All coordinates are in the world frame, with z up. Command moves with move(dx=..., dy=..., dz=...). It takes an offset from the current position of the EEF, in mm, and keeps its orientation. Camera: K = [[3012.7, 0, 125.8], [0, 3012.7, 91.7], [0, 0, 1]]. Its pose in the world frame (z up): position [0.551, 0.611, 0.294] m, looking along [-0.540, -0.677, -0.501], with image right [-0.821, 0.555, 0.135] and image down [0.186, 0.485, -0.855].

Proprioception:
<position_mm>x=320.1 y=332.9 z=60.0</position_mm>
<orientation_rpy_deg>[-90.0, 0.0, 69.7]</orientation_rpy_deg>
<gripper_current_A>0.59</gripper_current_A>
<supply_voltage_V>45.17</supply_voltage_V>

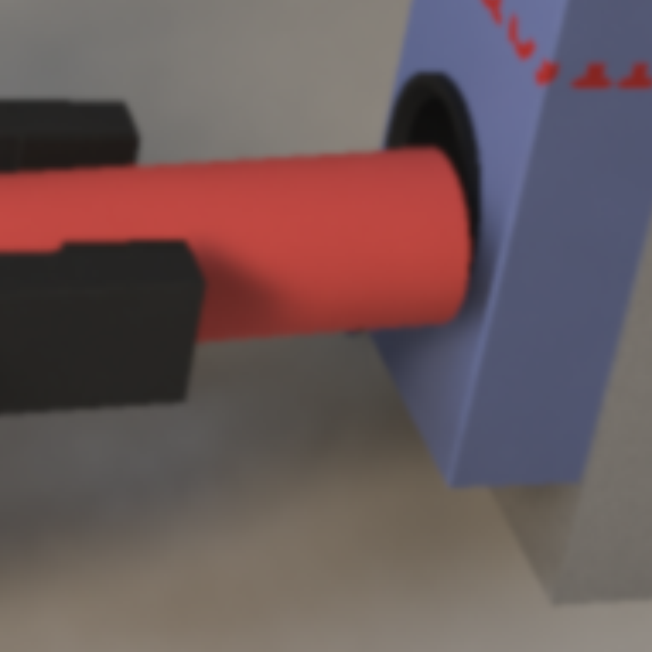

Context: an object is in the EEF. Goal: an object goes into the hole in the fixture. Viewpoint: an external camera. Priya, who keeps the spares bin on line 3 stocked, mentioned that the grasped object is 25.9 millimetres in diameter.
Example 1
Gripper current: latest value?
0.59 A
